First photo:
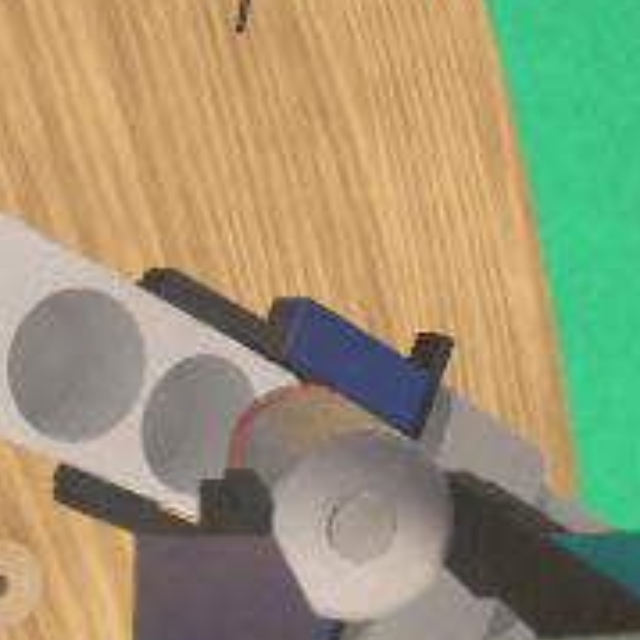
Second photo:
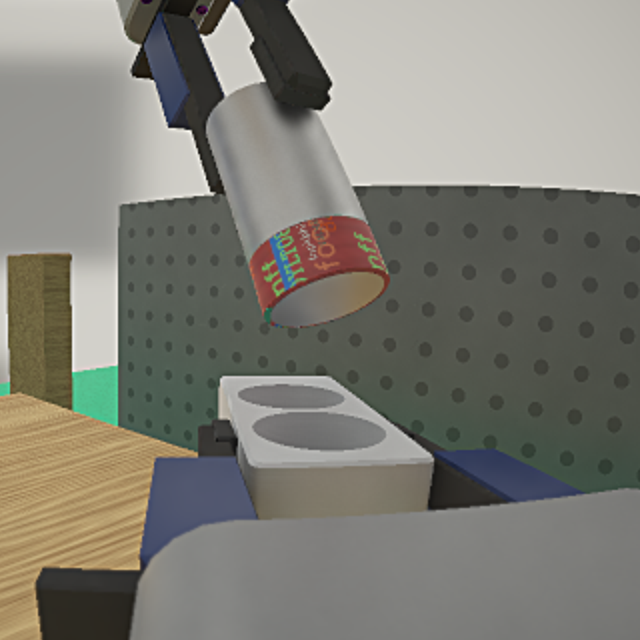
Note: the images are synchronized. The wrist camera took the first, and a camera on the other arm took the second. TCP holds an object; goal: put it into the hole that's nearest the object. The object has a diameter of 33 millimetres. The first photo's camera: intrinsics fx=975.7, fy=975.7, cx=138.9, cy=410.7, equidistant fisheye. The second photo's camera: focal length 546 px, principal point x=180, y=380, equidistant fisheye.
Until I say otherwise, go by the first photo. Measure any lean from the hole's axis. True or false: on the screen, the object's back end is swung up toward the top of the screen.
False
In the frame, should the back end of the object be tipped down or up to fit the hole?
up
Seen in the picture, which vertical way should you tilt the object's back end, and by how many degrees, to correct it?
Up, 8°
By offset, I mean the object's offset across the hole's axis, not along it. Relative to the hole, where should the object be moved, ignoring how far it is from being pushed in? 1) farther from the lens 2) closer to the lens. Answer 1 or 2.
2
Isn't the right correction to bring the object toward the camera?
Yes
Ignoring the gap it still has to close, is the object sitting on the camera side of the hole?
No
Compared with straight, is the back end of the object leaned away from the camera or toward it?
Toward the camera
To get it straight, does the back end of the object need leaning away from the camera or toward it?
Away from the camera
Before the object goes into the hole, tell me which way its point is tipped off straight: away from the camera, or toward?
Away
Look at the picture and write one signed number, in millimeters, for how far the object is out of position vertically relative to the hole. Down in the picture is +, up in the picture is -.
+1.0 mm
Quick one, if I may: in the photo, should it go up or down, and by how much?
Up, 1.0 mm
